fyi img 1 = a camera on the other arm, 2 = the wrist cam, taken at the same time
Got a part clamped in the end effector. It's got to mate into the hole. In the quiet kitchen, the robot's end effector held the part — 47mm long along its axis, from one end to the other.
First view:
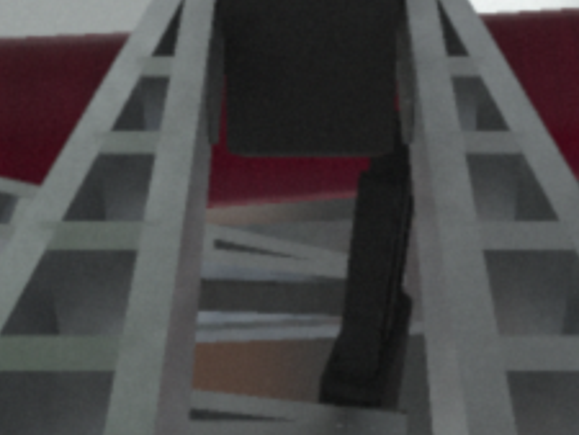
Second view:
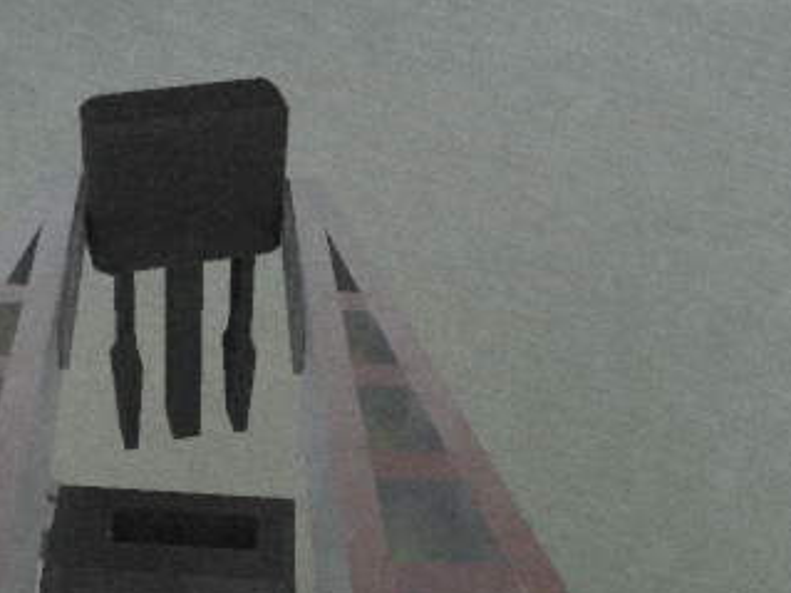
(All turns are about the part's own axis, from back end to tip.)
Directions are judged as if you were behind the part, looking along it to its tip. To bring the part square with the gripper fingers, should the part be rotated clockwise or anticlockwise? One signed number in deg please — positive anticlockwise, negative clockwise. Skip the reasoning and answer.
-13
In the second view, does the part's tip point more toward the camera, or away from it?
away
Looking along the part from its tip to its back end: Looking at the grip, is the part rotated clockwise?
yes
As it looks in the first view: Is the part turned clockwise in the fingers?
yes
